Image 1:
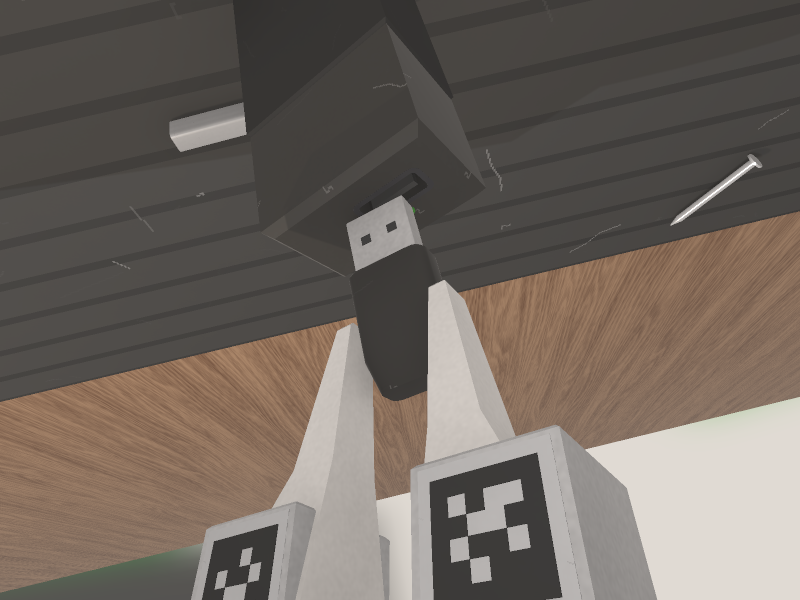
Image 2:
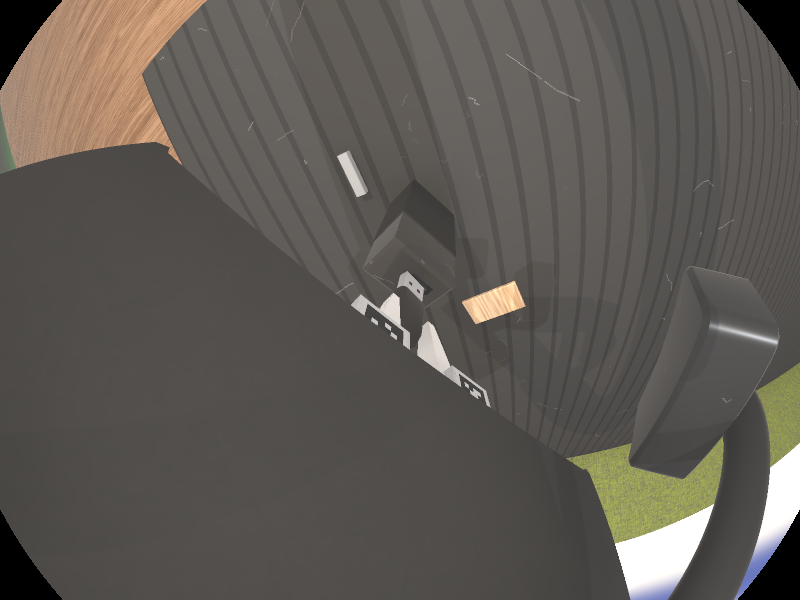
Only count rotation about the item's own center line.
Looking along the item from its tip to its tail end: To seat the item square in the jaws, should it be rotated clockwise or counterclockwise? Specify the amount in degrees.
8 degrees clockwise

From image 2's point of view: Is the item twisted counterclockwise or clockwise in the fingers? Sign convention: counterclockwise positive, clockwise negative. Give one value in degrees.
-8

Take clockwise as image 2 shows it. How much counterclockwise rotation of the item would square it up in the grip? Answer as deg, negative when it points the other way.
8
